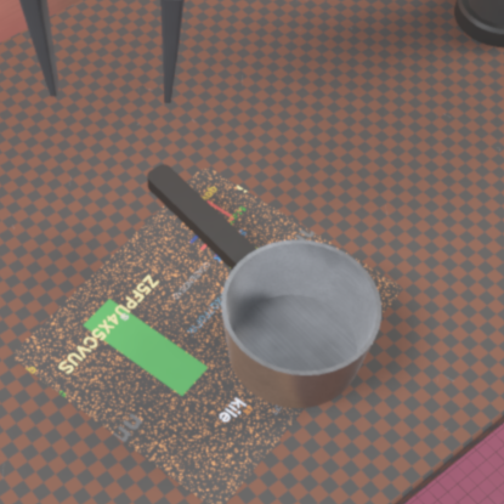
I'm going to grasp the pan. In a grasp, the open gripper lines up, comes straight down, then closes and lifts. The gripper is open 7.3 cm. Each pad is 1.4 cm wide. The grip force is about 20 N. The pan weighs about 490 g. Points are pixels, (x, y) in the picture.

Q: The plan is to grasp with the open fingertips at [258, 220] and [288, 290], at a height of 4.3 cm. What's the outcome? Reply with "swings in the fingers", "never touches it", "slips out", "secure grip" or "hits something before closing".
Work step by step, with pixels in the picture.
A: Way in: clear.
The fingers overlap it by 2.4 cm from their tips.
Width at the pads: 0.6 cm
Once gripped, the pads press on it about 5° from head-on.
Weight: about 490 g
Center of mass: [290, 325], 5.0 cm horizontally from the middle of where it's gripped
The pads can hold that.
Answer: secure grip
